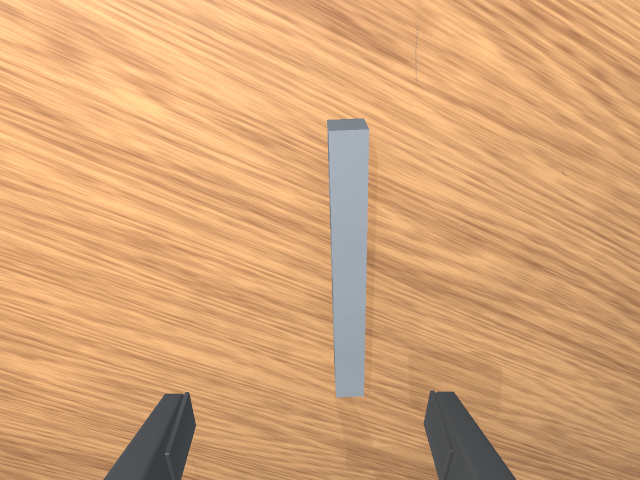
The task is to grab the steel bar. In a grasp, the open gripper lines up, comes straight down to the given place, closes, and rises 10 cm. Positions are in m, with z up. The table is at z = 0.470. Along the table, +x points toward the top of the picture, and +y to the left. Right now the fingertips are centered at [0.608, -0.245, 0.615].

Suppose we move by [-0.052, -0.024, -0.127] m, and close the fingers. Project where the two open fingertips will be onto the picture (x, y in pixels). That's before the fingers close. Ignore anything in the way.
[300, 285] and [403, 285]

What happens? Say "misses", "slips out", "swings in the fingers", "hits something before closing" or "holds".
holds
